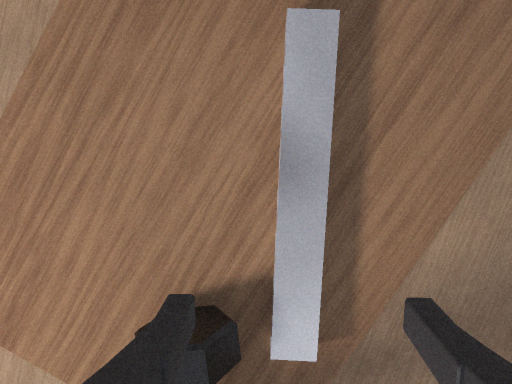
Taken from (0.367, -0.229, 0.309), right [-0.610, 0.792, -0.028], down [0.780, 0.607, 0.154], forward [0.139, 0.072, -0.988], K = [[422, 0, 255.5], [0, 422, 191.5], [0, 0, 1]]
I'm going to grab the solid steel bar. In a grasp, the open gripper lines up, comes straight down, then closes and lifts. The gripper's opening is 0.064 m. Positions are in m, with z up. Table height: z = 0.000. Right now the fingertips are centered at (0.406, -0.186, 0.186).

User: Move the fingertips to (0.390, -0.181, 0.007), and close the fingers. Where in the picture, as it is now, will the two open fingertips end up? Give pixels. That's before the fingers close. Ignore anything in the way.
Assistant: (255, 192) and (344, 193)

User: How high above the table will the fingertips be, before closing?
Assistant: 0.007 m

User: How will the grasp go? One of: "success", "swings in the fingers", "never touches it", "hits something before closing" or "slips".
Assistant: success

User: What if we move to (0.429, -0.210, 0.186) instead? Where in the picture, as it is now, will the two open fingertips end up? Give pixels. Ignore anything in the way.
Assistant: (91, 319) and (295, 323)

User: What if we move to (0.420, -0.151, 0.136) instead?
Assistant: (261, 333) and (409, 336)

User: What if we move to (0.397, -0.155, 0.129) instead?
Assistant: (284, 281) and (429, 284)

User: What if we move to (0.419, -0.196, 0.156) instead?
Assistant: (168, 289) and (336, 291)
